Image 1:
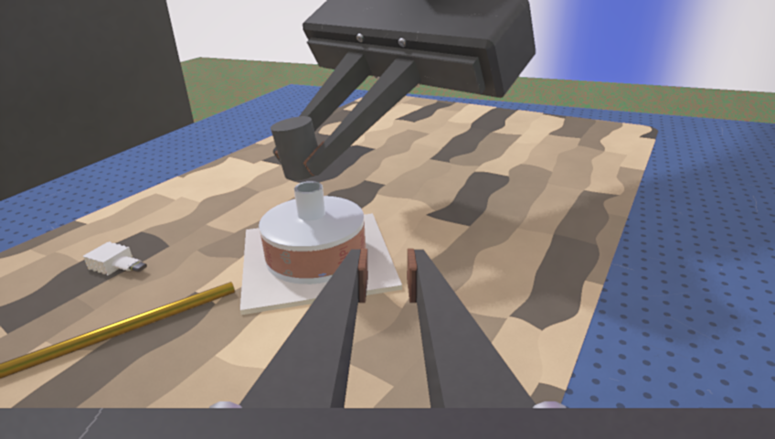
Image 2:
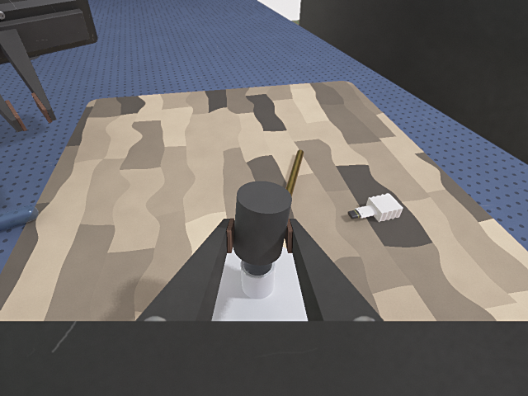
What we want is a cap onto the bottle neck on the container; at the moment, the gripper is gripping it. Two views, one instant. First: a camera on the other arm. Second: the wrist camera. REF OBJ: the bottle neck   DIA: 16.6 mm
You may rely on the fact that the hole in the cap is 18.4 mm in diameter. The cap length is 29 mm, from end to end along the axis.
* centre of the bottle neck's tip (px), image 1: [308, 187]
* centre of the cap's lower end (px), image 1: [304, 172]
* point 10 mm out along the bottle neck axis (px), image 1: [306, 171]
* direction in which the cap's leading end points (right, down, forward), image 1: [0.17, 0.86, 0.48]
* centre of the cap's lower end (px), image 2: [257, 247]
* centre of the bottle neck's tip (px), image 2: [257, 263]
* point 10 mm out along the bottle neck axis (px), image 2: [257, 250]
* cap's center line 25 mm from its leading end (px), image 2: [263, 203]
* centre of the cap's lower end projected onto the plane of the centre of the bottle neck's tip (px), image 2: [257, 260]
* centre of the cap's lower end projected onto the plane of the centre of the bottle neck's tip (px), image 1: [306, 188]

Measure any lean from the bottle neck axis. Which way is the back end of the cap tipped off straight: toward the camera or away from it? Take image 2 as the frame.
The back end is tipped away from the camera.

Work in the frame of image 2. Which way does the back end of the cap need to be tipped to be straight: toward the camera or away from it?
The back end needs to be tipped toward the camera.

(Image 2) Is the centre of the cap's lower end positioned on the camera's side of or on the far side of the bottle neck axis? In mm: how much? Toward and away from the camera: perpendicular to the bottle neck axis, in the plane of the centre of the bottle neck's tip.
far side, 1.7 mm

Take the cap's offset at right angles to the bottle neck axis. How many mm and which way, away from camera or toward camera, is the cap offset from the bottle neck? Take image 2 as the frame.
1.7 mm away from the camera.

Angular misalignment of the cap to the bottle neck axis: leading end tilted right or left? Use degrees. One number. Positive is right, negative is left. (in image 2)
-6
